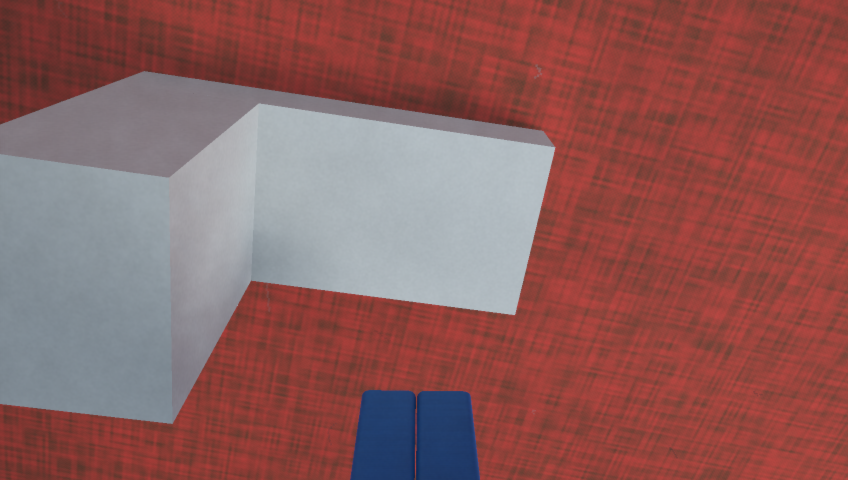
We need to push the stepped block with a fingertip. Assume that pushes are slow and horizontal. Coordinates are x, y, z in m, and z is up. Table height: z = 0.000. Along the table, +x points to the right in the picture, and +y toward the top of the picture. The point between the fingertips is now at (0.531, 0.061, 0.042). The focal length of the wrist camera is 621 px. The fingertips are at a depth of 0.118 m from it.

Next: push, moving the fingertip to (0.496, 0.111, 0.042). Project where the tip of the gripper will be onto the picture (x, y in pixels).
(191, 157)

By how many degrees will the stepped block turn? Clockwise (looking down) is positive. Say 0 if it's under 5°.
-9

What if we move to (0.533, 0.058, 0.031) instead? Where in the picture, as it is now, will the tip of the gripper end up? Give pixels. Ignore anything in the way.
(428, 391)

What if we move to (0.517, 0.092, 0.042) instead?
(333, 264)

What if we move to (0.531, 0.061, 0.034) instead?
(416, 383)
